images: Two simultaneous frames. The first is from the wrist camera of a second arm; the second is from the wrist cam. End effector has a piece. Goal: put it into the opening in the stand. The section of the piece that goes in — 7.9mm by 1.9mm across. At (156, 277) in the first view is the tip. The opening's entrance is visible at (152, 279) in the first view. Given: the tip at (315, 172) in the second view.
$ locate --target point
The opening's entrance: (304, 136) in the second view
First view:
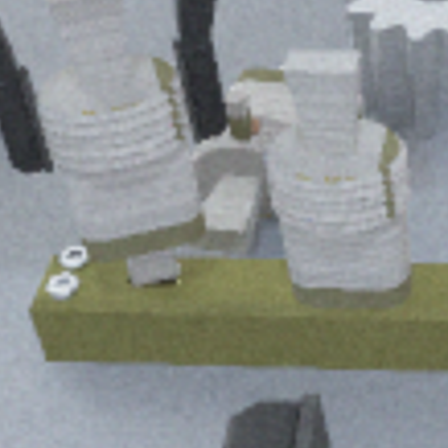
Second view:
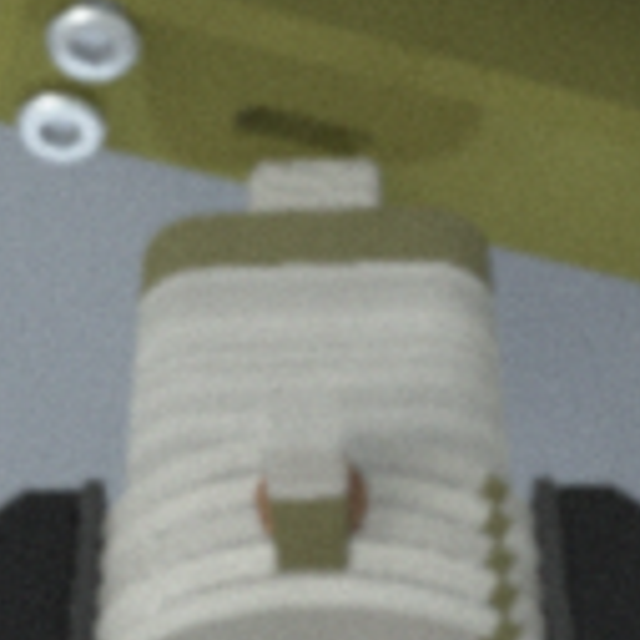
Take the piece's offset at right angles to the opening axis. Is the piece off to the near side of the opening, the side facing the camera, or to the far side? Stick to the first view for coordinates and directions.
near

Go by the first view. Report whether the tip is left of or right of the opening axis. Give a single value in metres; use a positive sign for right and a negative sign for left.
0.0005

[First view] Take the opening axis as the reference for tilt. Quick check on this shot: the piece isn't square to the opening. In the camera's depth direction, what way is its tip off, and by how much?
Toward the camera, 3°

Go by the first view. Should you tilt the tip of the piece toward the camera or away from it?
away
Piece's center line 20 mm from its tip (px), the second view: (317, 426)
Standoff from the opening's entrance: 0.0015 m
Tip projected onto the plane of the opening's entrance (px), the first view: (157, 284)
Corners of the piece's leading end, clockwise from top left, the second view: (249, 163), (379, 158), (380, 182), (251, 187)
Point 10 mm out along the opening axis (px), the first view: (141, 233)
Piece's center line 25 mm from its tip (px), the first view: (124, 152)
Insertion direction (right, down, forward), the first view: [0.02, 0.73, 0.68]
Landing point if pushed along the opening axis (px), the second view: (315, 155)
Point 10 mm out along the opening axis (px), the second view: (305, 261)

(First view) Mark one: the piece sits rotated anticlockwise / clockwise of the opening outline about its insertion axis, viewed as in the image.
anticlockwise

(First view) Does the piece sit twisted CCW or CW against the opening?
It sits twisted 23° CCW.
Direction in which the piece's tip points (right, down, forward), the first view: [0.04, 0.77, 0.64]
